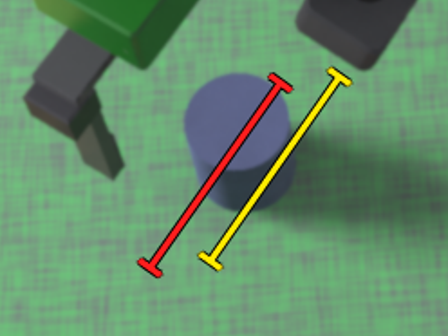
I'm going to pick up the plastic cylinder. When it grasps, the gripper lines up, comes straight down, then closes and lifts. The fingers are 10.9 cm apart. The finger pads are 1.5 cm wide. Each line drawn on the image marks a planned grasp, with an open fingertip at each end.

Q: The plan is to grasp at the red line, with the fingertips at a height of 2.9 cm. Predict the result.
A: It's held firmly, and lifts cleanly.
